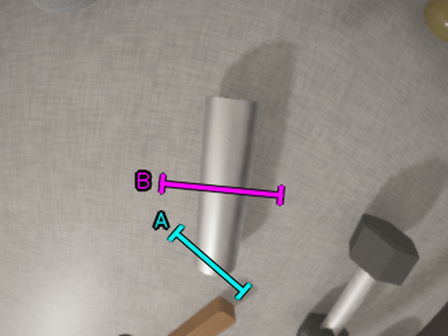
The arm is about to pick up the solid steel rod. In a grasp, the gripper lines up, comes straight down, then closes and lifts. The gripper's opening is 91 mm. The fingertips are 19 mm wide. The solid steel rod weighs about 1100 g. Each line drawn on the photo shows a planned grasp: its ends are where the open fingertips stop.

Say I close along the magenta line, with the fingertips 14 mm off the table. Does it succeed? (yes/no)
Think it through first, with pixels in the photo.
Open fingertips: (162, 183) and (280, 195)
Way in: clear.
The fingers overlap it by 23 mm from their tips.
Width at the pads: 36 mm
Once gripped, the pads press on it head-on.
Weight: about 1100 g
Center of mass: (224, 189), 0 mm horizontally from the middle of where it's gripped
The pads can hold that.
Answer: yes
